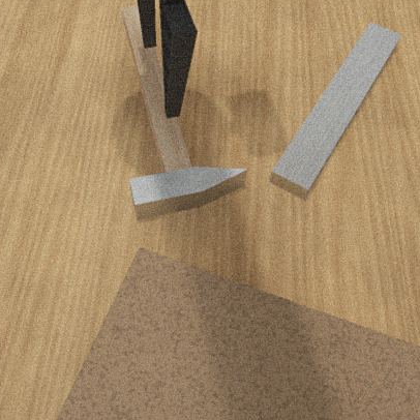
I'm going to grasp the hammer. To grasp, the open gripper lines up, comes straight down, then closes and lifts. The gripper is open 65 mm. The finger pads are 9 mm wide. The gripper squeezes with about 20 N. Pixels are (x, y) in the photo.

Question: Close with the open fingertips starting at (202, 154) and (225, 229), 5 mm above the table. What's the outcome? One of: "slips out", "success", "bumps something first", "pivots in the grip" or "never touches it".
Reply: success
